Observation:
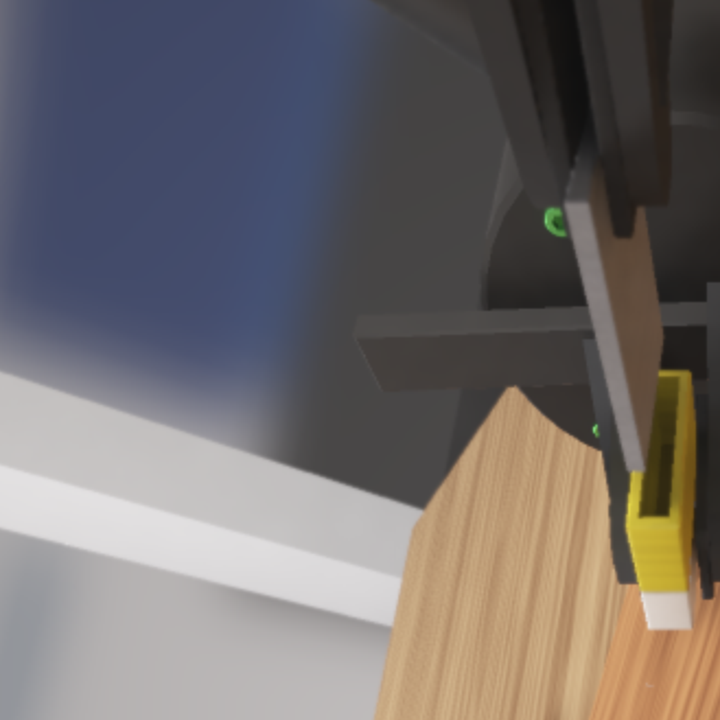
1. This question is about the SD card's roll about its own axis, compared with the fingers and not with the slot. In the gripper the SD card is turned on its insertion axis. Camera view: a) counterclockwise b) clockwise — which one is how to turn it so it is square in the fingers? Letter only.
a

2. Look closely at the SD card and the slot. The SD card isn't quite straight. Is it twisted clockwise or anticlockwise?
clockwise

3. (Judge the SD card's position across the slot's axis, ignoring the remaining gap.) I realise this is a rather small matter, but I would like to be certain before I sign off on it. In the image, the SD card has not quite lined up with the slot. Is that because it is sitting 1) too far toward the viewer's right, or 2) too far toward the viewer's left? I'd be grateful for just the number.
2

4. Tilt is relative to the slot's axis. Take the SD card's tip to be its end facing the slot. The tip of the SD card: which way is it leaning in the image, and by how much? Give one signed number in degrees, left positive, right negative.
-1.5°

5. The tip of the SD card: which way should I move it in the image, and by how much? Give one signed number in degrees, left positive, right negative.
1.5°
